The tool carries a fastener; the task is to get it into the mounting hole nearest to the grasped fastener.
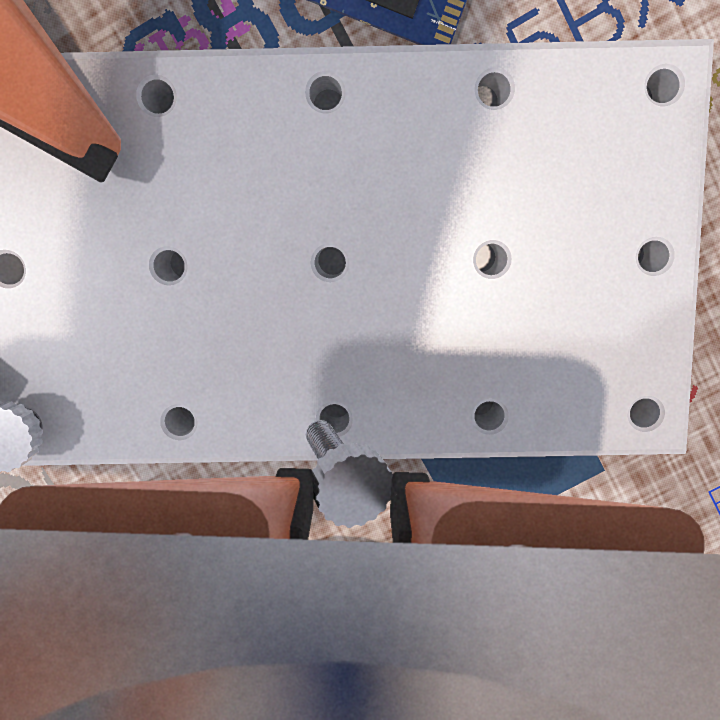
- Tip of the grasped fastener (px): [318, 432]
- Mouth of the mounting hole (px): [334, 419]
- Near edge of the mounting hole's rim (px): [336, 405]
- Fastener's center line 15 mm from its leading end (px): [338, 464]
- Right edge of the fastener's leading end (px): [332, 433]
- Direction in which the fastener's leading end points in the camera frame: [-0.31, -0.31, 0.90]

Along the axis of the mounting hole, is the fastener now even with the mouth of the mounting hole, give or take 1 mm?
No
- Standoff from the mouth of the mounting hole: 10.4 mm
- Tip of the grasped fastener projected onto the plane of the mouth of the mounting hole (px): [321, 419]

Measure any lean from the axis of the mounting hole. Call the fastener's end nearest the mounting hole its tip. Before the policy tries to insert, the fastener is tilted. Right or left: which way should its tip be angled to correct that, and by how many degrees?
Right, 19.3 degrees

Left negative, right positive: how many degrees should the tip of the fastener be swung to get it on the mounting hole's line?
19.3°

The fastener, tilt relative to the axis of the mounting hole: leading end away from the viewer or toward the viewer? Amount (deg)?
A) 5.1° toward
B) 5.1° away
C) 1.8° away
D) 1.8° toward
A

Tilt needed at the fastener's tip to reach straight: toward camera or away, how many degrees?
Away, 5.1°

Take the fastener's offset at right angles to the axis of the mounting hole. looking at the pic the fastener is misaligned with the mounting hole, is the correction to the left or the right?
to the right
